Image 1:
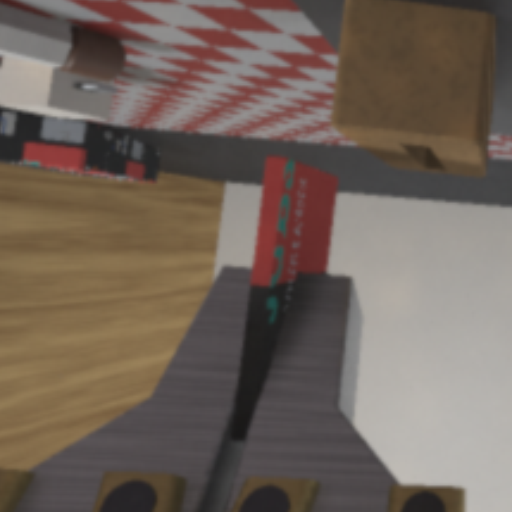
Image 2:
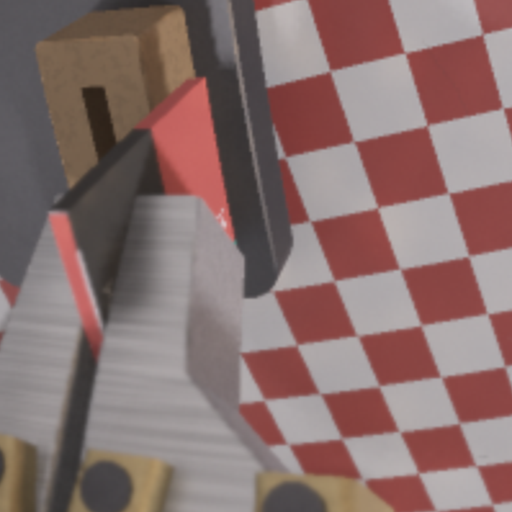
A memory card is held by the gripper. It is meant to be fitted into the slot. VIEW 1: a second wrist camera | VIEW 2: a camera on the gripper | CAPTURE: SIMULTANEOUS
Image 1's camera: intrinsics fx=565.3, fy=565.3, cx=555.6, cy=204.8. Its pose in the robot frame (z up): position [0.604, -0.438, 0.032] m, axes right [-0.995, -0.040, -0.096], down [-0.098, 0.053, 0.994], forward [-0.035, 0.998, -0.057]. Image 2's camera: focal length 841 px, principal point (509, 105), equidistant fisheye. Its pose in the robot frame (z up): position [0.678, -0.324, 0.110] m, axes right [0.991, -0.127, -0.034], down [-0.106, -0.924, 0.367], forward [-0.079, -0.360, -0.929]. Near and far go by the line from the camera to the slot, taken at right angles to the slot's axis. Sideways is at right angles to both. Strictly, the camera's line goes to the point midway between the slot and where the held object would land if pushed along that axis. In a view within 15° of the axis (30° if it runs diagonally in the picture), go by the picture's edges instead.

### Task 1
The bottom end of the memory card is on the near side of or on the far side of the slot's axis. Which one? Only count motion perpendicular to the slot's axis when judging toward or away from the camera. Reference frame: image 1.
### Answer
Far side
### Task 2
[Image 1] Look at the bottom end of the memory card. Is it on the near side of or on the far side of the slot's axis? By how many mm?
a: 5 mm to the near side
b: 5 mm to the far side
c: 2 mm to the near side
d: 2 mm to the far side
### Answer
b
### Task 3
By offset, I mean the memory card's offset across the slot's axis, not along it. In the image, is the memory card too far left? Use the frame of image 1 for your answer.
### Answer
Yes
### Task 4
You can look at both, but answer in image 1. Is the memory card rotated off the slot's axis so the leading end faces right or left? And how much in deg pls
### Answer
0 degrees
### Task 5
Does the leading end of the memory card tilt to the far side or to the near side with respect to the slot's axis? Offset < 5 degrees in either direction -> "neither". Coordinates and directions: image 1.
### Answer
neither
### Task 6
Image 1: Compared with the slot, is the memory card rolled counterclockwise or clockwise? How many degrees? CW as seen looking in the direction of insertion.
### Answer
Clockwise, 1 degree
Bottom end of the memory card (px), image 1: (308, 167)
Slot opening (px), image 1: (426, 159)
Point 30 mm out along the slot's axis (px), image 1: (401, 384)
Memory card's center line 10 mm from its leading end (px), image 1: (299, 241)
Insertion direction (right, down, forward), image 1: [0.10, -0.99, 0.06]
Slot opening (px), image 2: (114, 180)
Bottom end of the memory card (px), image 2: (214, 173)
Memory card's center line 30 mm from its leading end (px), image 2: (103, 321)
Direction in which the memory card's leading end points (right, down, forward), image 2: [0.03, -0.37, 0.93]
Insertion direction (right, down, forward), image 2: [0.03, -0.37, 0.93]
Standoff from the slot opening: 3 mm
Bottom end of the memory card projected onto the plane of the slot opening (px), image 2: (221, 163)
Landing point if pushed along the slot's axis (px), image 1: (310, 148)
